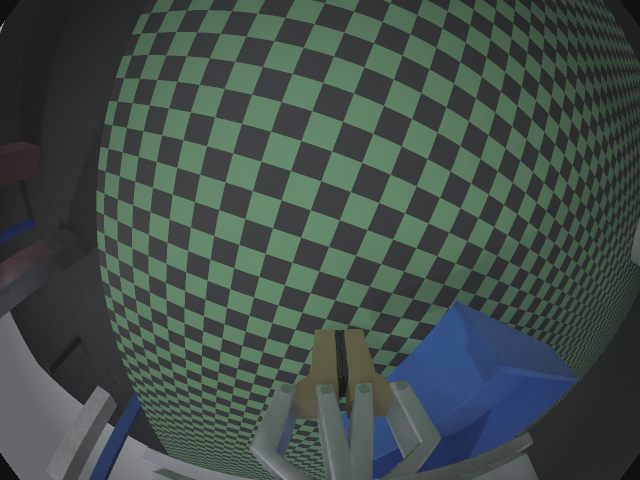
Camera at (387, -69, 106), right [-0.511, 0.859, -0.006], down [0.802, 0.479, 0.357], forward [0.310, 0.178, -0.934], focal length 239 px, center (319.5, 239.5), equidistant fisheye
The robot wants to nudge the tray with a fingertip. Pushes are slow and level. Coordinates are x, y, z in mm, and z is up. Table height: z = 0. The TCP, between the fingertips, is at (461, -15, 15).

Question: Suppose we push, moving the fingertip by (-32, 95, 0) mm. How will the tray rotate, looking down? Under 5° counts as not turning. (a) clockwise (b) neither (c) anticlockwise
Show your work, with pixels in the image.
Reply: The push goes from (338, 341) to (479, 348).
In the image, it goes mostly right.
The center of mass is at (462, 410).
The push's line passes above the center of mass.
Pushing right, above the center of mass, turns it clockwise.
Answer: a
